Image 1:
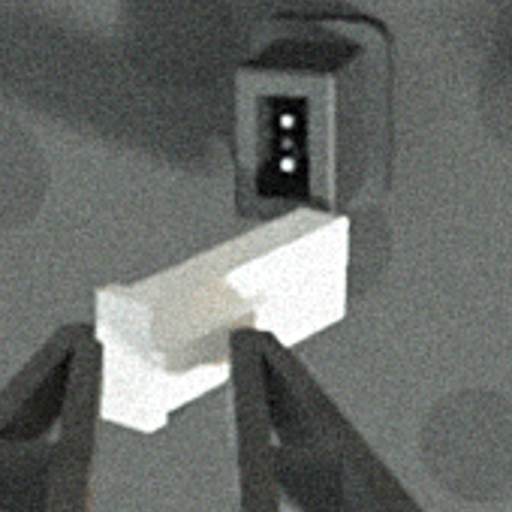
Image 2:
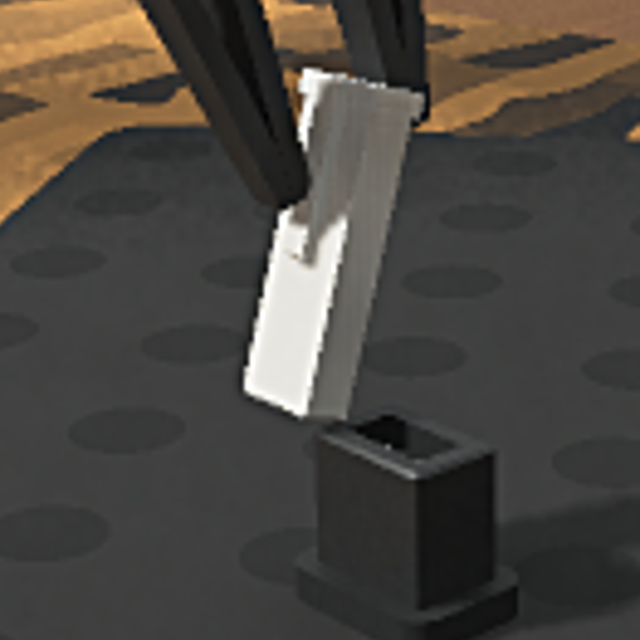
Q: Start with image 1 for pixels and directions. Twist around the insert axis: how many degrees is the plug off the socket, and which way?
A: 3°, clockwise
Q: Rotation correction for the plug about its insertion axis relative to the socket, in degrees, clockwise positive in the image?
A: -3
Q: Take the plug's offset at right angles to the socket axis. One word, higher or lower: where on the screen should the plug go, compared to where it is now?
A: higher
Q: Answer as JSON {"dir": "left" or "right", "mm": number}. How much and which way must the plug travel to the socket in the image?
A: {"dir": "left", "mm": 4.2}
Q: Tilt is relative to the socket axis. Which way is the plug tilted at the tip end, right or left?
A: Right
